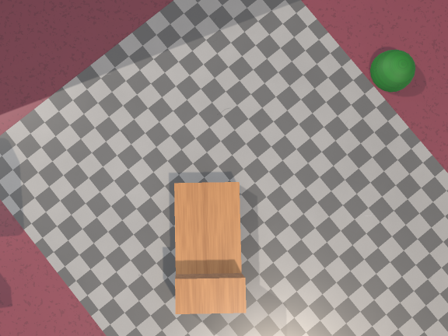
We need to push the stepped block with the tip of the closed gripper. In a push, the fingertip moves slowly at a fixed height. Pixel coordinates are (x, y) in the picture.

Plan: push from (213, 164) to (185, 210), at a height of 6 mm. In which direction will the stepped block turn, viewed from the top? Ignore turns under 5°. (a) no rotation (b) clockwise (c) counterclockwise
c

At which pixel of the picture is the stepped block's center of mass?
(208, 254)
